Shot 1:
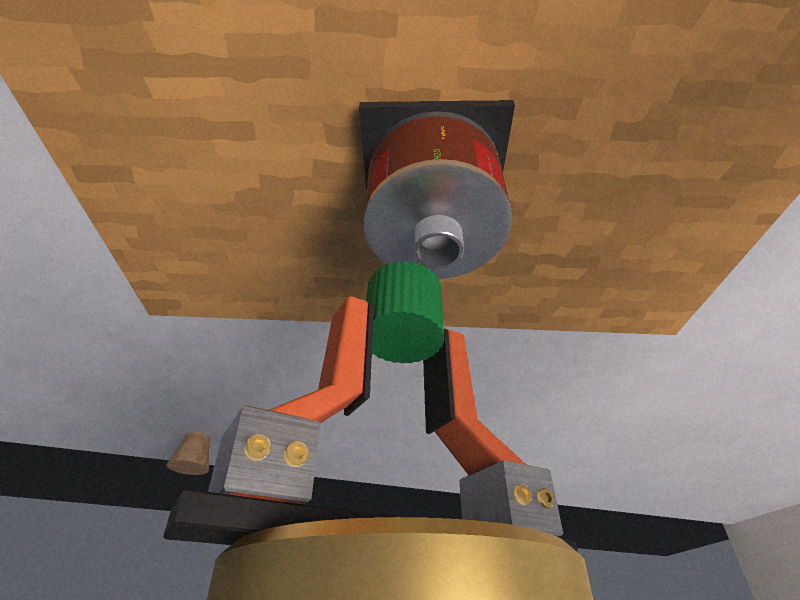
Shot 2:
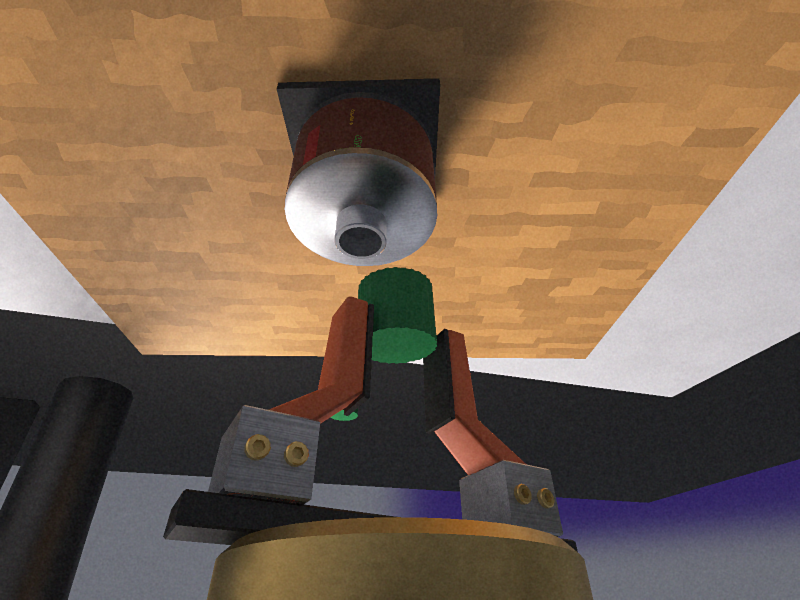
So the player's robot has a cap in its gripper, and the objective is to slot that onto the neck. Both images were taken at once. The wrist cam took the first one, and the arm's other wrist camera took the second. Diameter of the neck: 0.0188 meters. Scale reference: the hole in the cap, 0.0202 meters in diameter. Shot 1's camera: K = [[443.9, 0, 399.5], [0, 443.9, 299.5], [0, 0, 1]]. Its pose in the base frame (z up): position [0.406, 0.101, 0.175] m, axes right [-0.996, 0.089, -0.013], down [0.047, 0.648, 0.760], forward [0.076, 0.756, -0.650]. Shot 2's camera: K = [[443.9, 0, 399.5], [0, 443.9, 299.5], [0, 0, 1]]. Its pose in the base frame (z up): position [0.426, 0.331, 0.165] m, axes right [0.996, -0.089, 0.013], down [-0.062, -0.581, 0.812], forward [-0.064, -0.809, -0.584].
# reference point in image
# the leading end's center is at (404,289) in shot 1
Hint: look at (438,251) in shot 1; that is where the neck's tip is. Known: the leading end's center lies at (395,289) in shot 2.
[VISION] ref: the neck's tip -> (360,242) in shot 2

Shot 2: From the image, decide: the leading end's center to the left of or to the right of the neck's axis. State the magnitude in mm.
right, 12.5 mm
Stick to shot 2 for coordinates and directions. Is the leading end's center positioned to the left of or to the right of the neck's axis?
right
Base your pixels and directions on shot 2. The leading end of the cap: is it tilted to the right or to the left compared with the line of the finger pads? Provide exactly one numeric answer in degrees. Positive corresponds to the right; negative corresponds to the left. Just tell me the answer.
-4
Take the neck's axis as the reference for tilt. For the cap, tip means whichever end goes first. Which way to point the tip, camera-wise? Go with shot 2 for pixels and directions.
Away from the camera.
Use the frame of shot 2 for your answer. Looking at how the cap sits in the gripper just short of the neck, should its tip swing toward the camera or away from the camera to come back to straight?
Its tip should swing 3° away from the camera.
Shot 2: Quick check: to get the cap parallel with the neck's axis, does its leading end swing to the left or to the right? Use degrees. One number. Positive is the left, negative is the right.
-1
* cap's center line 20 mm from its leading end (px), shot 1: (403,335)
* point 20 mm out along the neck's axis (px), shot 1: (441,292)
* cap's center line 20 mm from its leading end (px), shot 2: (397,342)
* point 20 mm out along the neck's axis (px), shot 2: (358,286)
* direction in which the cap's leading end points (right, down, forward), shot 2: [-0.03, -0.84, 0.54]
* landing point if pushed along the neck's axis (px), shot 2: (394,245)
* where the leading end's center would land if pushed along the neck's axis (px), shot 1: (404,248)
